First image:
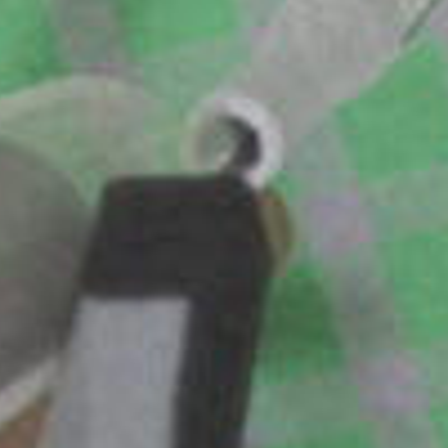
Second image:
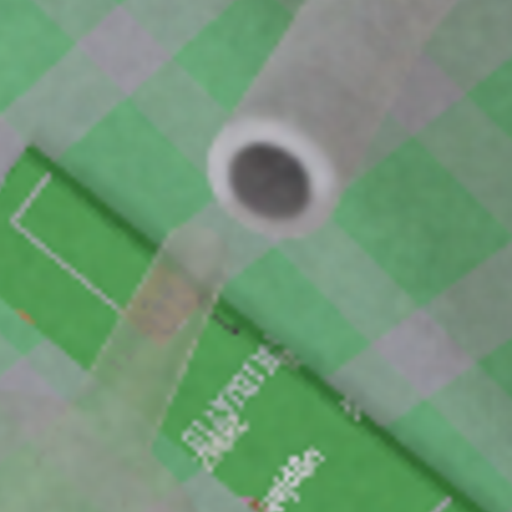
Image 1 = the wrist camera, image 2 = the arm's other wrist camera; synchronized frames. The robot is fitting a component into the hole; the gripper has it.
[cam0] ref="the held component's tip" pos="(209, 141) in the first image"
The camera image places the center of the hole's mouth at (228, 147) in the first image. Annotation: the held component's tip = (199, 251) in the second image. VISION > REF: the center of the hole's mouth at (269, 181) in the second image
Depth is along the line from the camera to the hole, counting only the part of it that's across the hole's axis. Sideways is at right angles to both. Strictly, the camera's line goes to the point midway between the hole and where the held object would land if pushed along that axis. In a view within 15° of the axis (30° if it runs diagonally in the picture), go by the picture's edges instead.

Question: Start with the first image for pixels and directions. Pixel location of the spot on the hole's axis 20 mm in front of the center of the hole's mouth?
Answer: (166, 214)

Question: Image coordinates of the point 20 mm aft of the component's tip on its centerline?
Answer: (111, 192)

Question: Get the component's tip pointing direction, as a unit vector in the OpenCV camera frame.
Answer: [0.09, -0.13, 0.99]

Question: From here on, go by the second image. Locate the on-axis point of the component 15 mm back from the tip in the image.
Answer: (114, 417)

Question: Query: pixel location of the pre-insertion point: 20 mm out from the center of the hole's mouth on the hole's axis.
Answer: (163, 357)

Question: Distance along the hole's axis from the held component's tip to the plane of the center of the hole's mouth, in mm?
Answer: 8 mm

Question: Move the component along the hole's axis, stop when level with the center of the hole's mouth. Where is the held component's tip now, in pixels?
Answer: (237, 190)

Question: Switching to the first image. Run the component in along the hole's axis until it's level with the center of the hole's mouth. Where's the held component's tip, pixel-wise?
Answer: (230, 119)

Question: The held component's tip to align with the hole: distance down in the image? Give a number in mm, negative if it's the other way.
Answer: 2

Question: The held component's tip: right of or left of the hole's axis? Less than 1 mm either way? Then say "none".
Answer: none

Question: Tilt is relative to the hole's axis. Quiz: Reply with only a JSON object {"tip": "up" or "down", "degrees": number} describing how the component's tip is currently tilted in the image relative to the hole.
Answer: {"tip": "down", "degrees": 4}
